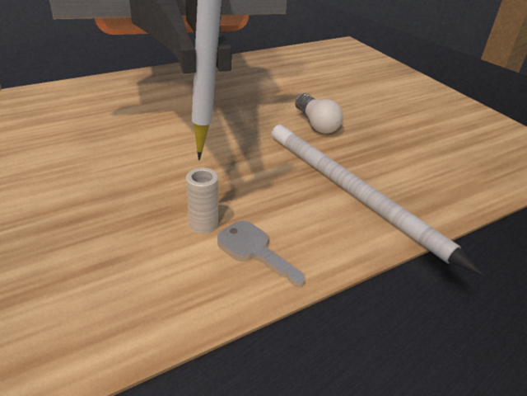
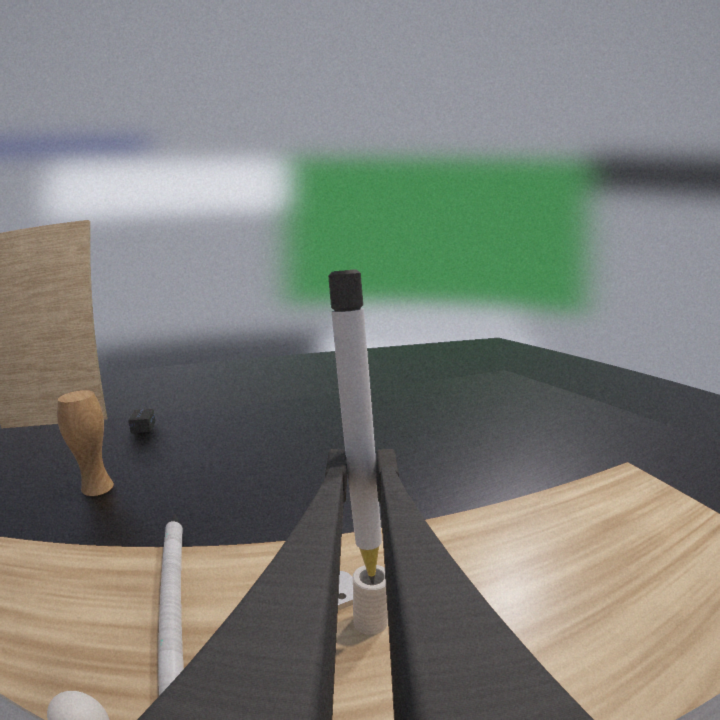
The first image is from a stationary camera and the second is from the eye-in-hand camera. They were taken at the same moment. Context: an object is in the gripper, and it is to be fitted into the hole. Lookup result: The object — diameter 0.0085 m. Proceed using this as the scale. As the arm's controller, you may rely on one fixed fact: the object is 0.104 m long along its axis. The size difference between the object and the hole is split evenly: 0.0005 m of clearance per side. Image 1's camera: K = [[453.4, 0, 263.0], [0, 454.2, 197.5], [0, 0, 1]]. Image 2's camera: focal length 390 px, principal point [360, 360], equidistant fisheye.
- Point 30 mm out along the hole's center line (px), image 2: [373, 512]
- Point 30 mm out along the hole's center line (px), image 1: [200, 115]
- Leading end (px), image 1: [199, 159]

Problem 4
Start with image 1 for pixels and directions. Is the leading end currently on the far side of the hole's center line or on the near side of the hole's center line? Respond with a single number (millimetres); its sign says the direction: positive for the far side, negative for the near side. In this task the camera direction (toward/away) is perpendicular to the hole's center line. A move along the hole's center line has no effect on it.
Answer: 8
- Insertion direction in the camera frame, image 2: [0.00, 0.98, 0.22]
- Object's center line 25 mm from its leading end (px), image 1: [202, 110]
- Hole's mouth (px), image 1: [202, 176]
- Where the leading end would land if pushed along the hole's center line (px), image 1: [199, 166]
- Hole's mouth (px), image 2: [371, 576]
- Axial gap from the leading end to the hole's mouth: 4 mm
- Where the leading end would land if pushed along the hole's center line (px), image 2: [372, 590]
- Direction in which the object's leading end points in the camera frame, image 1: [-0.14, 0.79, 0.60]

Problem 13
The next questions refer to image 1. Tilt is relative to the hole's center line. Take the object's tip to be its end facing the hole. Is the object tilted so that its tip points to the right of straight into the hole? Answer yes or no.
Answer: no

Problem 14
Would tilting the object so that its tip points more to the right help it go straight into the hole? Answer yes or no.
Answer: yes
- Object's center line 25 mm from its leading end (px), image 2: [367, 529]
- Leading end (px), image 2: [372, 583]

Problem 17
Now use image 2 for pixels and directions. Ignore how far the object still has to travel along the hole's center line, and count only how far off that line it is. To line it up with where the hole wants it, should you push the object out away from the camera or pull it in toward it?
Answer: Push out
